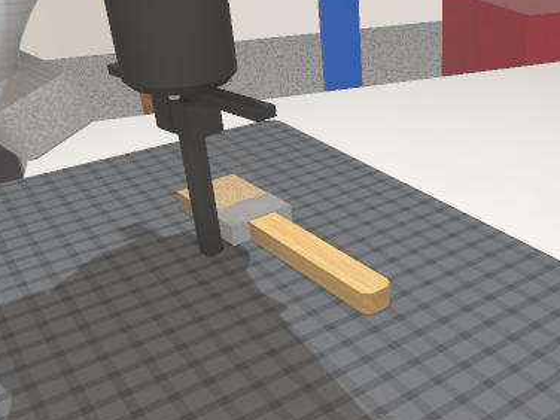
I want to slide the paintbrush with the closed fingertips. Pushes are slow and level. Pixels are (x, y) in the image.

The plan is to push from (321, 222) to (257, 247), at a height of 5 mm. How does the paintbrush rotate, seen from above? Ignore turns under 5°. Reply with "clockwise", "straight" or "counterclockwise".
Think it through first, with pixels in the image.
In the image, it goes mostly left.
The center of mass is at (265, 226).
The push's line passes below the center of mass.
Pushing left, below the center of mass, turns it clockwise.
Answer: clockwise
